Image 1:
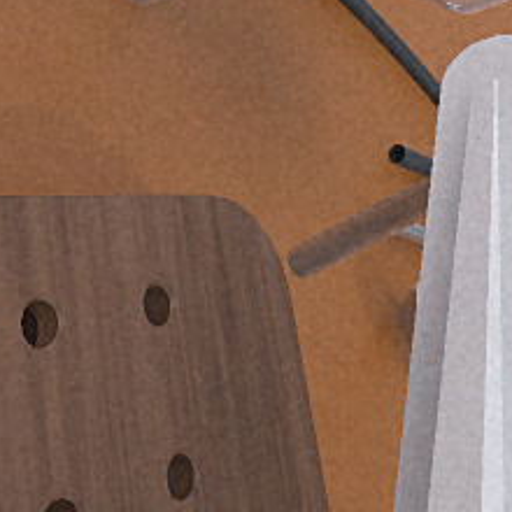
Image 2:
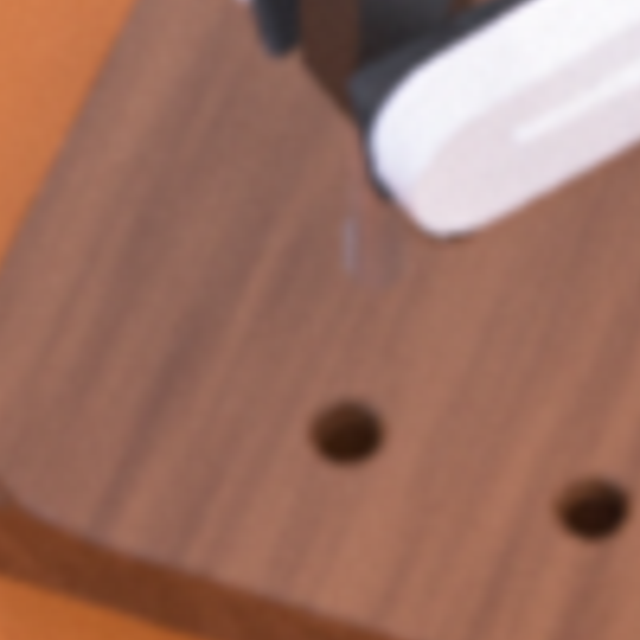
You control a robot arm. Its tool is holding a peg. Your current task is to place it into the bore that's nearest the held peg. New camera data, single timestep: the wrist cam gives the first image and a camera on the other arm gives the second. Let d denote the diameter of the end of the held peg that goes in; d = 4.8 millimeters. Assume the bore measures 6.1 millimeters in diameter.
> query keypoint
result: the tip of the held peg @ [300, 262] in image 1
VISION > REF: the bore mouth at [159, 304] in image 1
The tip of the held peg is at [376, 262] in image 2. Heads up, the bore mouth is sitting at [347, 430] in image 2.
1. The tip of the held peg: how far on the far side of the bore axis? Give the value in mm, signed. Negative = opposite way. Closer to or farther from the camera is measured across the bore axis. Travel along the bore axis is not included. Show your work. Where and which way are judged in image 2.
Image 2: leading end at [376, 262], bore at [347, 430]
Image 1: leading end at [300, 262], bore at [159, 304]
Let g be the gap along the axis, d the offset away from image 2's camera, and s the offset to the right in image 2
s ≈ 5.2 mm
In image 2 it looks 12.5 mm out along the axis: 0.51 g + 0.86 d - 0.02 s = 12.5
In image 1 it looks 18.7 mm out along the axis: 0.79 g + 0.26 d - 0.56 s = 18.7
Solving: g = 28.0 mm, d = -1.9 mm
Answer: -1.9

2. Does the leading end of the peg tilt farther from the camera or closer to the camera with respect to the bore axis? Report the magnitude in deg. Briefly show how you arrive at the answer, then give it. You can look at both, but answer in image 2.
Leading end at [376, 262]
30 mm back along its center line: [384, 92]
If it were straight, that would be at [334, 32]
The difference has a component of 62.8 px closer to the camera
At about 11.64 px/mm, that's 62.8 / 11.64 = 5.4 mm
Its back end leans asin(5.4 / 30) = 10° that way, so its leading end points farther from the camera
Answer: Farther, 10°

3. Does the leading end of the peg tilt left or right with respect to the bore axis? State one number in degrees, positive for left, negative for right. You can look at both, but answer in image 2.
5

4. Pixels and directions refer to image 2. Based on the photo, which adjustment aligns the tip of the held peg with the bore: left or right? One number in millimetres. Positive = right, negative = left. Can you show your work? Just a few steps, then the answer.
Leading end at [376, 262], bore at [347, 430]
Gap along the axis ≈ 28.0 mm
Pushed straight in, it lands at [409, 437]
Its miss has a component of 59.3 px right
Scale that way ≈ 11.5 px/mm
Offset = 59.3 / 11.5 = 5.2 mm
Answer: -5.2
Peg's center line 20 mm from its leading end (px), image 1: [408, 207]
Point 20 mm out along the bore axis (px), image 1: [271, 267]
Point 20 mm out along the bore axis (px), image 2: [320, 308]
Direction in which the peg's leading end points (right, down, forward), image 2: [-0.09, 0.25, 0.96]
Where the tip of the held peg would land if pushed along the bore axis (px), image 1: [136, 316]
